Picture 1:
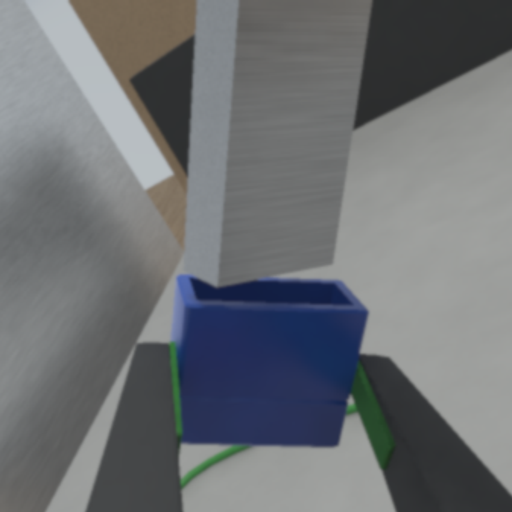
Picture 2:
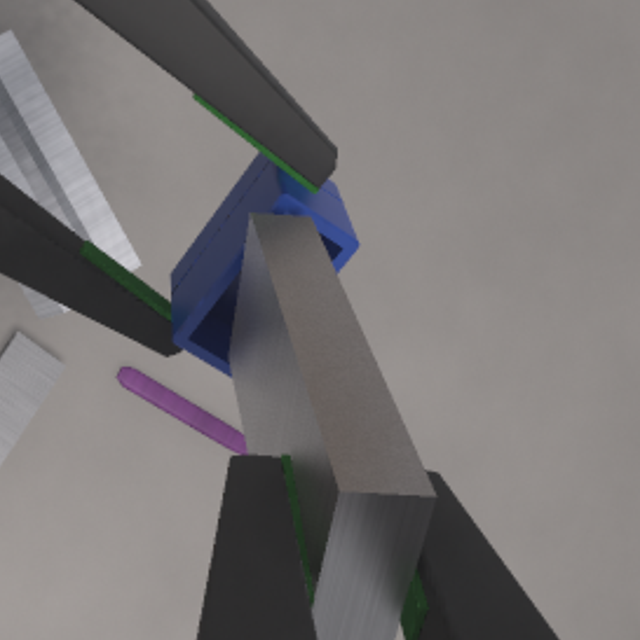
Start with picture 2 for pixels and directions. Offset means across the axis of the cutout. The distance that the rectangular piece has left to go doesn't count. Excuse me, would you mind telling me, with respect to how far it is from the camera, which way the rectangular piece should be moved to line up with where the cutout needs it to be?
Farther from the camera

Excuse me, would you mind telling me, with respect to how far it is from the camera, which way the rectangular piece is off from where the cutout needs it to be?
Too near the camera

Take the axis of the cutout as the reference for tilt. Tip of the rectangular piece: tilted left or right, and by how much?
Left by 2°

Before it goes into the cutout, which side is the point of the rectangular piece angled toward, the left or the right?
It's angled toward the left.

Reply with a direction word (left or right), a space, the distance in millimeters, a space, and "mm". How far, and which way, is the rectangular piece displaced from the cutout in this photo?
right 0.8 mm

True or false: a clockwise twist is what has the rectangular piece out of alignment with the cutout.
False

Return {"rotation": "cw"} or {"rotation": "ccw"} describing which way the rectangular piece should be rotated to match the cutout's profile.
{"rotation": "cw"}

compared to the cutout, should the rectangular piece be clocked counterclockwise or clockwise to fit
clockwise
